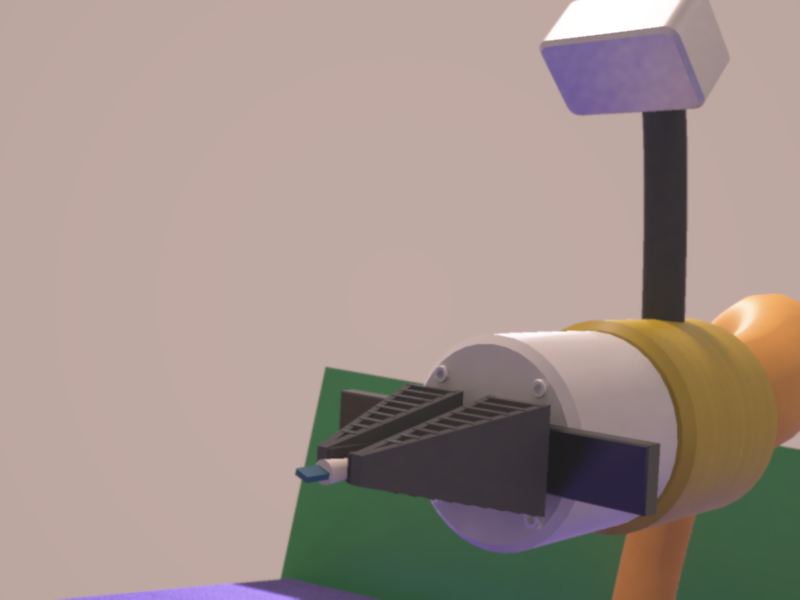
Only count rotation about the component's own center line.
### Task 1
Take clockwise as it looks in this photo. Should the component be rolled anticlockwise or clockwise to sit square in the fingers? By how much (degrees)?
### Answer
18° anticlockwise
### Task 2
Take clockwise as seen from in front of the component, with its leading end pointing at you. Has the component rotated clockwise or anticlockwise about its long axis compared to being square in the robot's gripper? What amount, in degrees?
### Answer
18° clockwise
